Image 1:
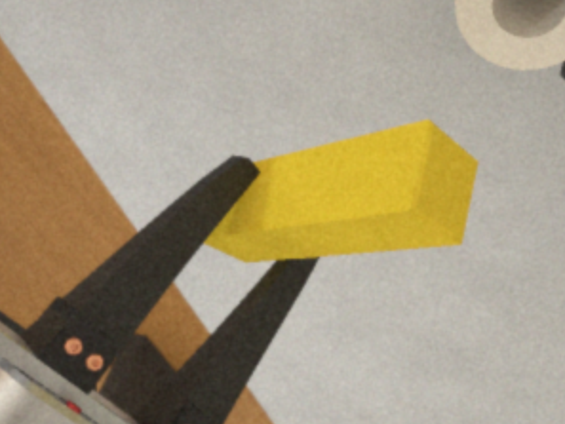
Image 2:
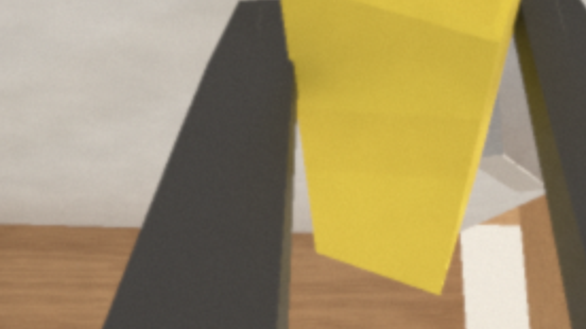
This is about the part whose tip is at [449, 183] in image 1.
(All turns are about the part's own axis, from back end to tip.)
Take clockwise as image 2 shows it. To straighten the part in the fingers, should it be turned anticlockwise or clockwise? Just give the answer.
anticlockwise

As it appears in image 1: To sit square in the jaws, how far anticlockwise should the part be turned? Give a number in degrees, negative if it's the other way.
-21

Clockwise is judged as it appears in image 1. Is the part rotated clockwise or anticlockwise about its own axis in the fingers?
anticlockwise

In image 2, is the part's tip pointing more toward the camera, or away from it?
away

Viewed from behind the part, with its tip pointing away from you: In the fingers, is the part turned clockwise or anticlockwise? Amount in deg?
clockwise, 21 deg
